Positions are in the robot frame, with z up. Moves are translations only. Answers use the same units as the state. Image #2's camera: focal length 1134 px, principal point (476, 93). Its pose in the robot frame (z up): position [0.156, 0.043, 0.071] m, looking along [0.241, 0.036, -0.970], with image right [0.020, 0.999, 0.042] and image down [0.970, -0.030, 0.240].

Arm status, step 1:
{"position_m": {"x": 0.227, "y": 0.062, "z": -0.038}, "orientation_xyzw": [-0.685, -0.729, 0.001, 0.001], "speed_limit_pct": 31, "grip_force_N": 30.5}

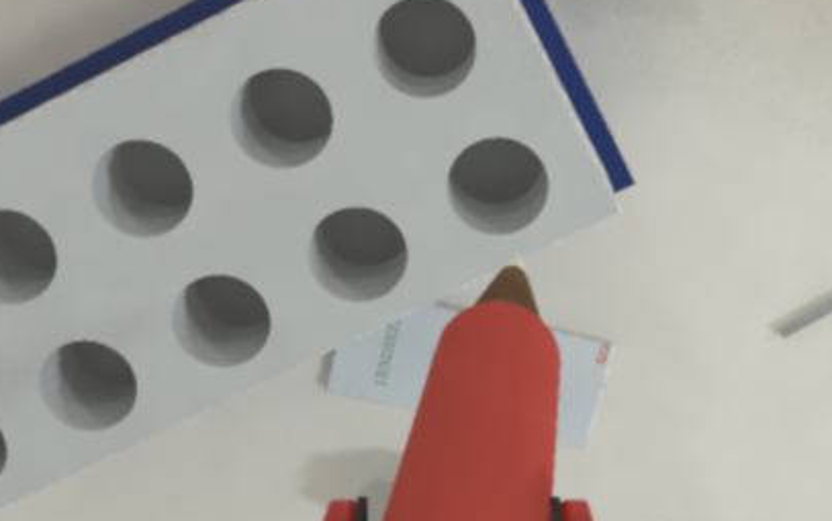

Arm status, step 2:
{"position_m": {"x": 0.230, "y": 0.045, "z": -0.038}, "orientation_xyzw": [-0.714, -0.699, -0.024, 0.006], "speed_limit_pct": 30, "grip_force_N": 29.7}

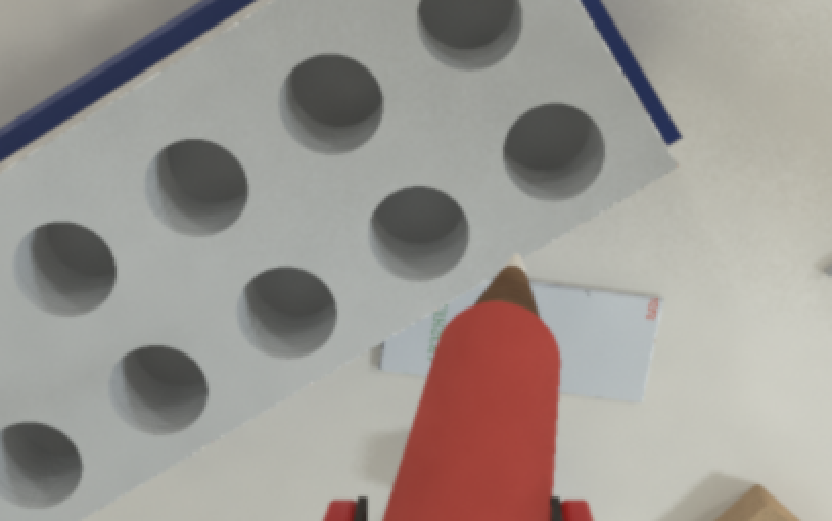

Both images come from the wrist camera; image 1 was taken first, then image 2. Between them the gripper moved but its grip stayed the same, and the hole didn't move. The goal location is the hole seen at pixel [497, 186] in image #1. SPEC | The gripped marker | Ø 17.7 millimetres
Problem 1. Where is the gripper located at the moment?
{"x": 0.230, "y": 0.045, "z": -0.038}
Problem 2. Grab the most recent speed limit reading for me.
30%
